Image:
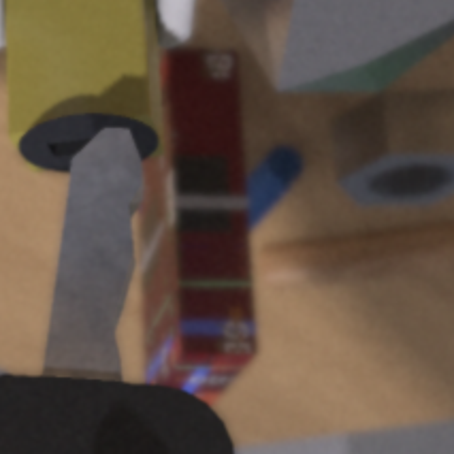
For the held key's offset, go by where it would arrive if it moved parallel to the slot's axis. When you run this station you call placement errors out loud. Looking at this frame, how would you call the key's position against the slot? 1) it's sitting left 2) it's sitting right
2
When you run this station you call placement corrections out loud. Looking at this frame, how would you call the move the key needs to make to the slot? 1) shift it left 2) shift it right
1
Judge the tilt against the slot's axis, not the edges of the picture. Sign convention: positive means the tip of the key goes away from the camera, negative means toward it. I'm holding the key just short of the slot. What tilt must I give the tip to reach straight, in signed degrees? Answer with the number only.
-4
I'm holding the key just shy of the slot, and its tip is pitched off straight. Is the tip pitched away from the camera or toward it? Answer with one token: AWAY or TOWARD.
AWAY
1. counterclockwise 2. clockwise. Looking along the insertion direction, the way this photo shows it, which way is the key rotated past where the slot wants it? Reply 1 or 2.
2
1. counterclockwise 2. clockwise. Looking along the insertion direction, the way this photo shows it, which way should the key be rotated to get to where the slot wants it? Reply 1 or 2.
1
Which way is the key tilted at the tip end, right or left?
Right
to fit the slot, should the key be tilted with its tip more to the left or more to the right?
left
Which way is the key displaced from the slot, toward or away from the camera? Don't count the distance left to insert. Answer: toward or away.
toward
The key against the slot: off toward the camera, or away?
toward the camera
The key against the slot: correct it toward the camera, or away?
away
